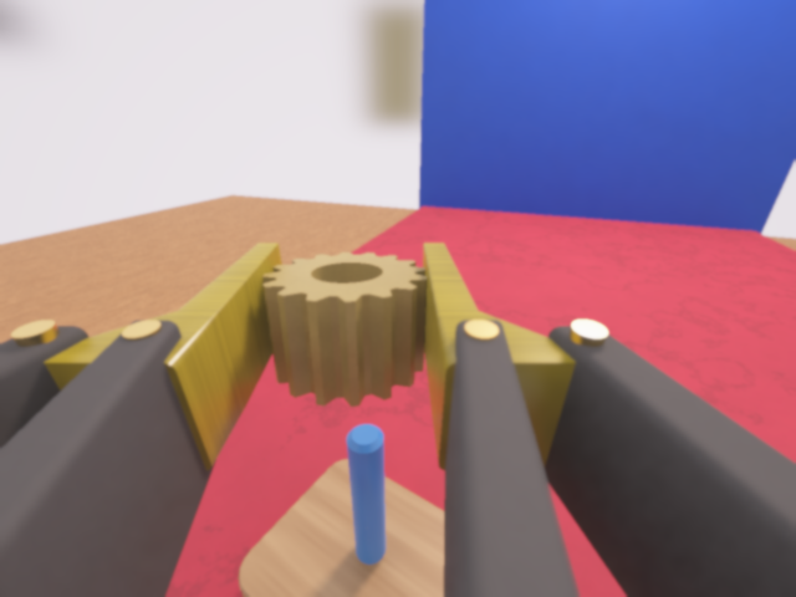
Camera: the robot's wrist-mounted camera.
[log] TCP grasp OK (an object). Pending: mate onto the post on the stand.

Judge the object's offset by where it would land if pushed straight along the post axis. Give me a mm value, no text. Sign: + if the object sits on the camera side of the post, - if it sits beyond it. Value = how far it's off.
17
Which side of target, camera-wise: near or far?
Near.
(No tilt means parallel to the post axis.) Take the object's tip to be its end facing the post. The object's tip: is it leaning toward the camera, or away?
toward
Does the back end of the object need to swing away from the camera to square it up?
No
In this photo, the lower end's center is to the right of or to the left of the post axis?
Left
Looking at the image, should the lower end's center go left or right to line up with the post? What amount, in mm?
Right, 3 mm
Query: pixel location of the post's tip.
(365, 434)
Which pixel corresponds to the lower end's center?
(351, 359)
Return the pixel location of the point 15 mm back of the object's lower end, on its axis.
(348, 306)
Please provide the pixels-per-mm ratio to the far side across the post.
2.2
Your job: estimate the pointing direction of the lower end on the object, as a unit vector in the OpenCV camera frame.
[-0.01, 0.93, 0.36]
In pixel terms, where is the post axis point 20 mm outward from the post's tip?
(362, 389)
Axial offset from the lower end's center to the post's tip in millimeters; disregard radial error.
44 mm
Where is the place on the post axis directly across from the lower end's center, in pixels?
(359, 326)
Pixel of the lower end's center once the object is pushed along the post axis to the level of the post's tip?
(359, 476)
